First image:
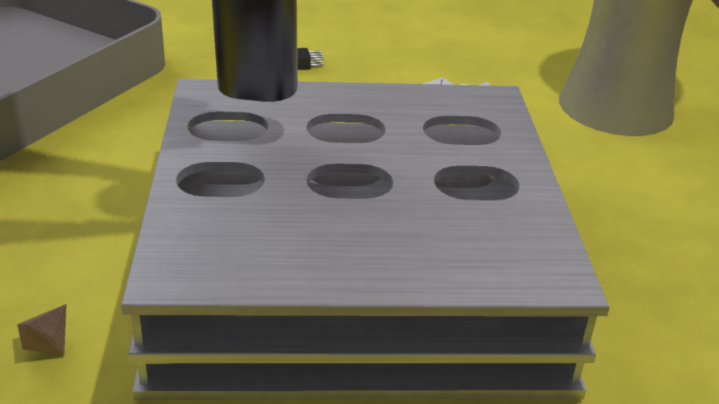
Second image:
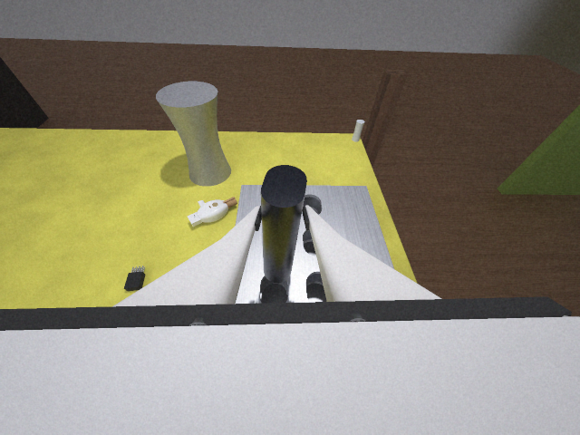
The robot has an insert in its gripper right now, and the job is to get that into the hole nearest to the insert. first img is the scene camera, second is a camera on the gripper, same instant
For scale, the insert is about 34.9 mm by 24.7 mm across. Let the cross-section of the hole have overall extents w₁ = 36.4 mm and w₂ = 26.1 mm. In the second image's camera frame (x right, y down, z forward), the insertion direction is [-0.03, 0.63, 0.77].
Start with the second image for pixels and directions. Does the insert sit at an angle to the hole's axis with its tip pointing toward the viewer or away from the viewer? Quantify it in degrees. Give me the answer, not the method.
Away, 1°
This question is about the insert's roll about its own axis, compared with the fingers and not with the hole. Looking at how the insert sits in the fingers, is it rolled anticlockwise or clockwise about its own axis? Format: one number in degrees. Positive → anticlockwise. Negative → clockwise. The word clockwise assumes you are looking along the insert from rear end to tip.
-10
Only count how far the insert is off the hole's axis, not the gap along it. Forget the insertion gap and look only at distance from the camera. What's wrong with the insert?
Too far from the camera.
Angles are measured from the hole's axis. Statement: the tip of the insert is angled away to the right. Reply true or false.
false
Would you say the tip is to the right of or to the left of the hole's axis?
Right
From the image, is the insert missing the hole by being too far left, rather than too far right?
No
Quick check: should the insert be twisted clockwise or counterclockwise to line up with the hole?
counterclockwise
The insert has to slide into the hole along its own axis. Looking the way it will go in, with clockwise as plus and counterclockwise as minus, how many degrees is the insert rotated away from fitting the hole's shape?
+10°
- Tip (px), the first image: x=257, y=86
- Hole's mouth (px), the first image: x=228, y=125
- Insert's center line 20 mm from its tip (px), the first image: x=256, y=44
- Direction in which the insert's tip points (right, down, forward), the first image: [-0.04, 0.79, 0.61]
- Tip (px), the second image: x=278, y=264
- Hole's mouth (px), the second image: x=274, y=289
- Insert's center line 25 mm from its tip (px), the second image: x=279, y=250
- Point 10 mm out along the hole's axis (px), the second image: x=273, y=285
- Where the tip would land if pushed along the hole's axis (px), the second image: x=278, y=275
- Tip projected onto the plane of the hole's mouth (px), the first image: x=258, y=131
